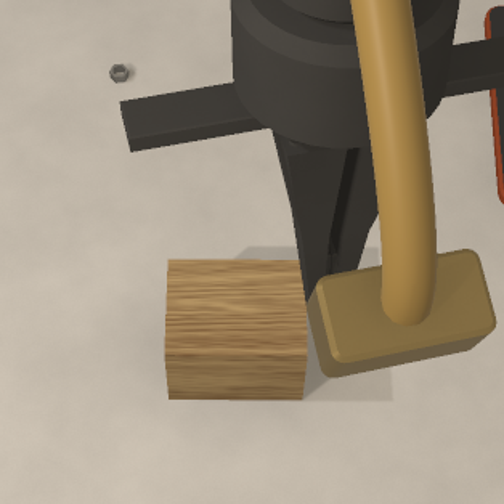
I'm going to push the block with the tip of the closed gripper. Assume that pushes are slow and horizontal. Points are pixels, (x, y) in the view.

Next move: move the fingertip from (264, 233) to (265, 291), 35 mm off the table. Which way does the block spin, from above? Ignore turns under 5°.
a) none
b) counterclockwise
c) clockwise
c
